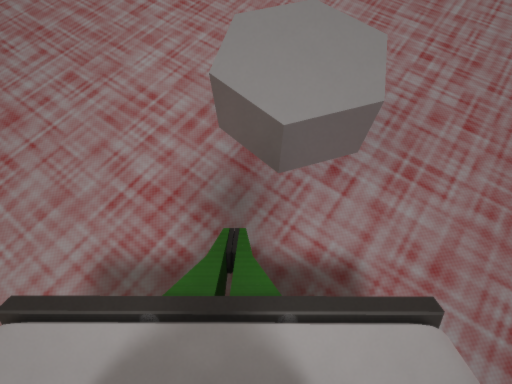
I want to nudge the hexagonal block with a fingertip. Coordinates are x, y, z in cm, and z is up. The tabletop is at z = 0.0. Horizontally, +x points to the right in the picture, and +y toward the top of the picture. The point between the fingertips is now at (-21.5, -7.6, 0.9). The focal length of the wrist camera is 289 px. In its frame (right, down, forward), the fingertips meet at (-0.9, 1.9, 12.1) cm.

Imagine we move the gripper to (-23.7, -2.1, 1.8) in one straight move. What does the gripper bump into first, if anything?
Nothing

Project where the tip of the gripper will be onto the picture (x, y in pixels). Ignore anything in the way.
(191, 121)
